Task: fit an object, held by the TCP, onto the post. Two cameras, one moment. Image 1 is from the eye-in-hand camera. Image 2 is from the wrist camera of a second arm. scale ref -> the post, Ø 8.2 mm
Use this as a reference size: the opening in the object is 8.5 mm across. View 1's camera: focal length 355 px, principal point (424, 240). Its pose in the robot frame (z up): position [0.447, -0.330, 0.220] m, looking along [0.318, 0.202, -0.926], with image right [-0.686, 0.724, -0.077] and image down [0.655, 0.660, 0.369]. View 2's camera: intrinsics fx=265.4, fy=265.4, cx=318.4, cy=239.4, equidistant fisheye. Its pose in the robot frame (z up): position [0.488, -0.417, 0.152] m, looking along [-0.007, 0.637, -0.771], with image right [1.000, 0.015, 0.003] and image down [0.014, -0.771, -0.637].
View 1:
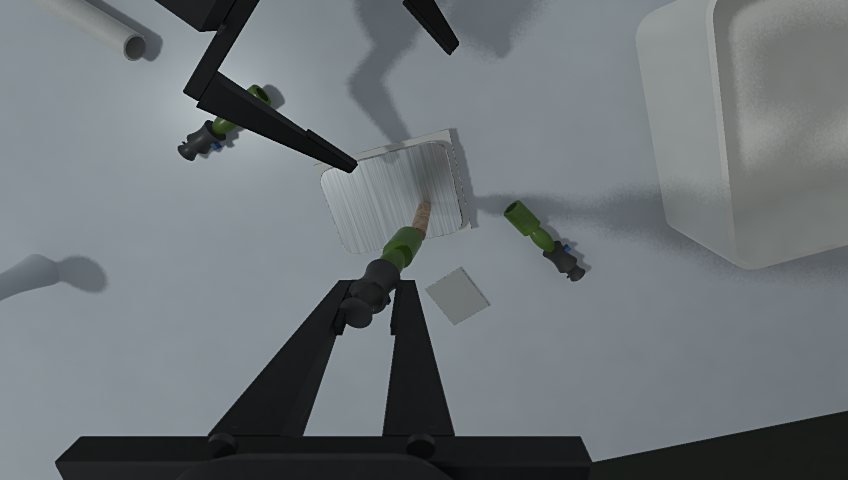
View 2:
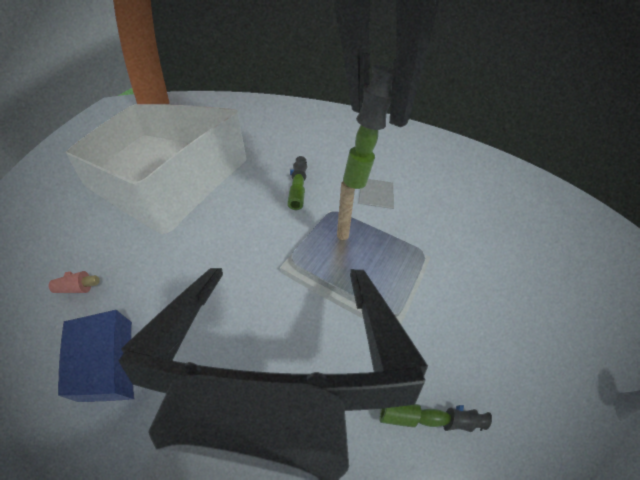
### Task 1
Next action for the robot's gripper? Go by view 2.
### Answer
Swing the object's tail end 6.6° left and 5.0° away from the camera, pivoting on its leading end. Move the object 3 mm left and 2 mm away from the camera. Then slide it straight on.
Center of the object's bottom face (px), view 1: (408, 239)
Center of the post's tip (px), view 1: (417, 235)
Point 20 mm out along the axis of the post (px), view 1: (412, 251)
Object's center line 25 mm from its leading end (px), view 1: (393, 261)
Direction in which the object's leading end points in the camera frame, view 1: [0.22, -0.36, 0.91]
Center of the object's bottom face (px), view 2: (354, 180)
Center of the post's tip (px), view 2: (348, 183)
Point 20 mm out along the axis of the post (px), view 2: (351, 153)
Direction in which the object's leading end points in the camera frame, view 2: [-0.10, 0.55, 0.83]
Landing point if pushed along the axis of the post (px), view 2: (354, 185)
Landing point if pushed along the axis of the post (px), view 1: (409, 236)

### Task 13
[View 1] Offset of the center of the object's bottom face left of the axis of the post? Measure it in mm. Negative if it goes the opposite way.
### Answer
3

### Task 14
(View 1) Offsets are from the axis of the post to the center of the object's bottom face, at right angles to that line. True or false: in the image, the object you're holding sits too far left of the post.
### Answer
True
